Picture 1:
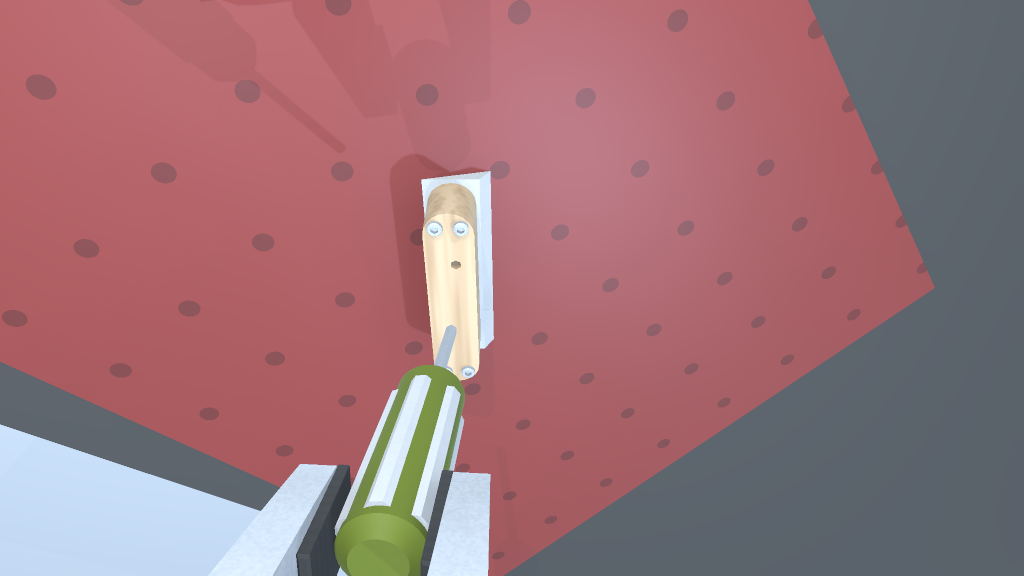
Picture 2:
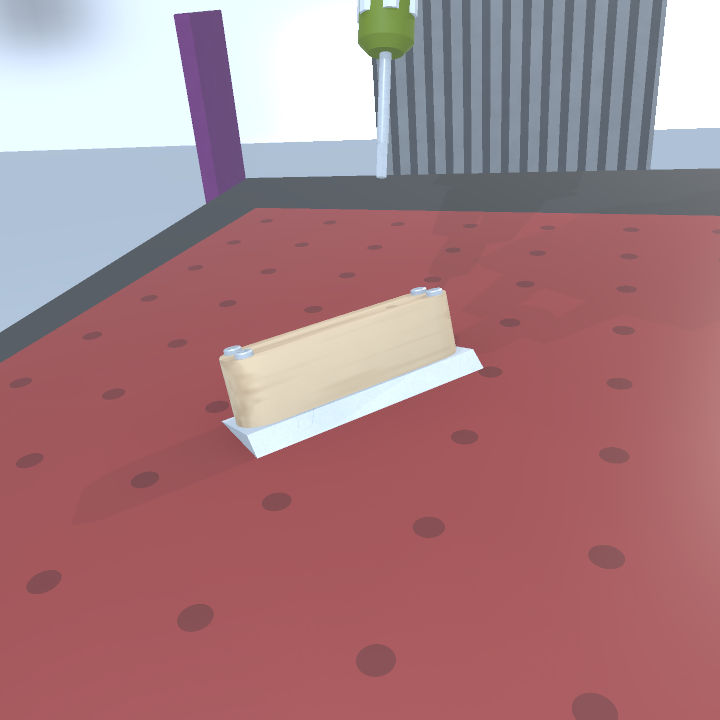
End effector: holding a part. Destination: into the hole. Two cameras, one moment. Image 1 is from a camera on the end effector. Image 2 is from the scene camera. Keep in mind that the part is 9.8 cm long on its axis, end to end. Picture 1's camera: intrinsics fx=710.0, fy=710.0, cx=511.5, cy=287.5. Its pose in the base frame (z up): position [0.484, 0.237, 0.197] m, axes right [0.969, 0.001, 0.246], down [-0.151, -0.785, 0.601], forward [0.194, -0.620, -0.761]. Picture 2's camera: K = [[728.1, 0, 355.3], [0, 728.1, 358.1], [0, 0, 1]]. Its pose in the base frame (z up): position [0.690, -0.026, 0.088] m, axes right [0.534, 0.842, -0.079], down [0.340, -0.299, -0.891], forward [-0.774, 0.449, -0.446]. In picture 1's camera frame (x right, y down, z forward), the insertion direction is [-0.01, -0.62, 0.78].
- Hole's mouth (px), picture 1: (455, 264)
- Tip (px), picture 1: (451, 329)
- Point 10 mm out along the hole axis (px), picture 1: (454, 282)
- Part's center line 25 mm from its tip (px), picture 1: (439, 368)
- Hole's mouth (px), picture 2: (391, 306)
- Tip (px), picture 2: (381, 177)
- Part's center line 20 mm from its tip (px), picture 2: (383, 110)
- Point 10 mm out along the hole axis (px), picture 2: (384, 275)
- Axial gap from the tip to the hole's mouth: 39.1 mm
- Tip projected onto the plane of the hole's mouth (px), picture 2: (405, 302)
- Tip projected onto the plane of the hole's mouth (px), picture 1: (458, 253)
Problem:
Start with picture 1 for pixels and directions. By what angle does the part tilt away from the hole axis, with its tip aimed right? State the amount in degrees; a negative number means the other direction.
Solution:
5
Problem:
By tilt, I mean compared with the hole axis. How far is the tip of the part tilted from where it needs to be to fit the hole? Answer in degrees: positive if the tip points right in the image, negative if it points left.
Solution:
+5°
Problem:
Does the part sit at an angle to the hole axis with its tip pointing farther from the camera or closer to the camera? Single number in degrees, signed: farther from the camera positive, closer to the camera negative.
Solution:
17
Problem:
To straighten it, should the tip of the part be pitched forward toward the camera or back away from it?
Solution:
The tip should be pitched forward toward the camera.
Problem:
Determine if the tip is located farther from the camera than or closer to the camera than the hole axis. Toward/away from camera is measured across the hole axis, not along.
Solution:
Closer
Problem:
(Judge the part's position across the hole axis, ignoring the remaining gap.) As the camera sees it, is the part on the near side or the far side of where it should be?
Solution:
the near side
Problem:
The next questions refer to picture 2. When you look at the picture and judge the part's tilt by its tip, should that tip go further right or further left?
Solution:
The tip should go further right.
